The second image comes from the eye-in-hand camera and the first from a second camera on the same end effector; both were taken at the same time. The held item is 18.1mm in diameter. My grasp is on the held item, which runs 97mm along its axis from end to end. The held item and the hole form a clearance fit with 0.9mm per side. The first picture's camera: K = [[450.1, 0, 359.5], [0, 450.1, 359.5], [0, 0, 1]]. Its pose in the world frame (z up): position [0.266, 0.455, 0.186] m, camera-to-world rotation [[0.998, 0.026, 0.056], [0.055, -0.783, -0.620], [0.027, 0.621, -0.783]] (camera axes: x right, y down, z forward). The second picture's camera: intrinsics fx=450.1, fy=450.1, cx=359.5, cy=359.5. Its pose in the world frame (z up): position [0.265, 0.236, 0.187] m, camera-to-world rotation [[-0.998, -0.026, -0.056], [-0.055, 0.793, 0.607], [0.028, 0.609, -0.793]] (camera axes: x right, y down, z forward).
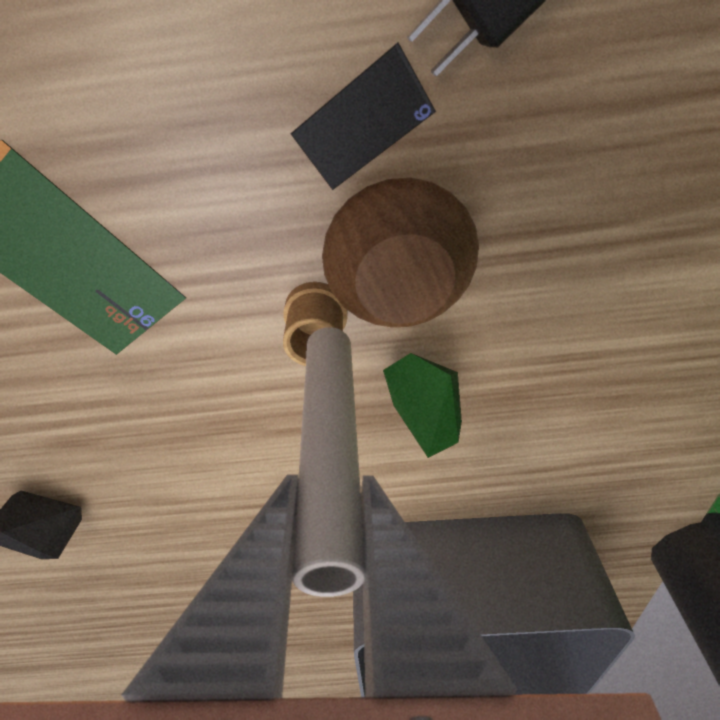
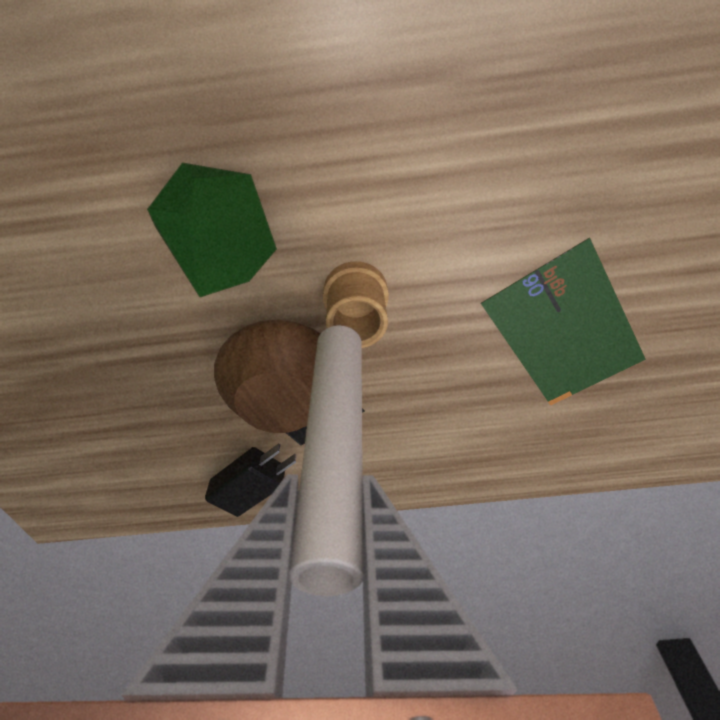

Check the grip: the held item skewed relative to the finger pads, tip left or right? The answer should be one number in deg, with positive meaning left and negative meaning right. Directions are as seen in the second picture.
-1
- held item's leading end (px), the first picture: [329, 345]
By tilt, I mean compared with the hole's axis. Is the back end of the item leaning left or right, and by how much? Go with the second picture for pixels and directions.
Left, 2°
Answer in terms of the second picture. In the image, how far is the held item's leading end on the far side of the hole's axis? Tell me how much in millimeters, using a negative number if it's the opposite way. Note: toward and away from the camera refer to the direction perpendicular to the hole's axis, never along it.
4.8
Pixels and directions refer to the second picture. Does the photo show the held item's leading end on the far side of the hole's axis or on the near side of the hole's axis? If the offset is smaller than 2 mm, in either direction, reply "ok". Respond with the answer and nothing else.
far side
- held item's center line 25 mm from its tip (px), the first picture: [329, 385]
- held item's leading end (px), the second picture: [339, 343]
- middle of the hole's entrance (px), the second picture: [356, 323]
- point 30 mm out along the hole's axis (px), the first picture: [308, 391]
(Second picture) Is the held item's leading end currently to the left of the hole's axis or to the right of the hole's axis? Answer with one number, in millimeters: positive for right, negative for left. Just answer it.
-7.4
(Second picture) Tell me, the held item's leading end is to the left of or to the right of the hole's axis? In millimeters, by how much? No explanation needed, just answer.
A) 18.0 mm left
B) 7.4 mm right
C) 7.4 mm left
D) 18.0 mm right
C
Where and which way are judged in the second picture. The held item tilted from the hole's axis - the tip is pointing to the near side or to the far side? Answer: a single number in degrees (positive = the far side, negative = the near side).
-1
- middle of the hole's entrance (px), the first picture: [313, 344]
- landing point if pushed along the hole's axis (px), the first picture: [329, 335]
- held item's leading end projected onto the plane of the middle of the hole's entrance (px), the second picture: [339, 333]
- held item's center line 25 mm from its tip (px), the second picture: [337, 383]
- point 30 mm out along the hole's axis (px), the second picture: [358, 368]
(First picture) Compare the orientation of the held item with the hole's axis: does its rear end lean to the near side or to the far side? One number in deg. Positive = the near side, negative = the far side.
1
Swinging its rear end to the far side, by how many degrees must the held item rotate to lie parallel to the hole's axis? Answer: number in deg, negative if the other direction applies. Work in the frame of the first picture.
1
